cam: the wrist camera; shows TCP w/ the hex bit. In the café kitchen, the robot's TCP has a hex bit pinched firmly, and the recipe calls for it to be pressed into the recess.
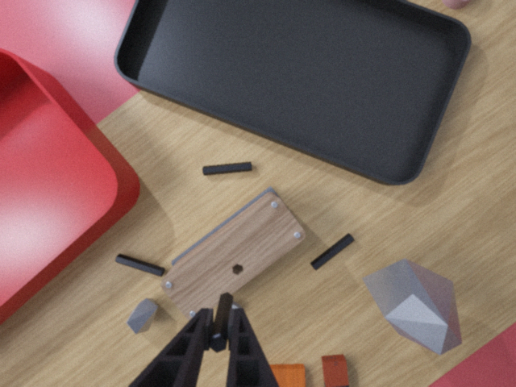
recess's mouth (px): (237, 269)
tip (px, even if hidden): (226, 298)
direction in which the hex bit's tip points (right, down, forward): [-0.04, -0.07, 1.00]
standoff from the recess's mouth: 45 mm
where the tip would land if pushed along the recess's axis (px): (231, 269)

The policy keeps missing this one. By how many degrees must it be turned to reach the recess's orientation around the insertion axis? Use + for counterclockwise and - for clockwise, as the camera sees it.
17°

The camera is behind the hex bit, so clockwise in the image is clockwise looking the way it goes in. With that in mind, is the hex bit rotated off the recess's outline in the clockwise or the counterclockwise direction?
It's rotated off in the clockwise direction.

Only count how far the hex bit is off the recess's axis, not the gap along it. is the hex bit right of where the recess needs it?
no

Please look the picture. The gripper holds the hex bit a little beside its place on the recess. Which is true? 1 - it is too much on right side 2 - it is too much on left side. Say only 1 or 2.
2
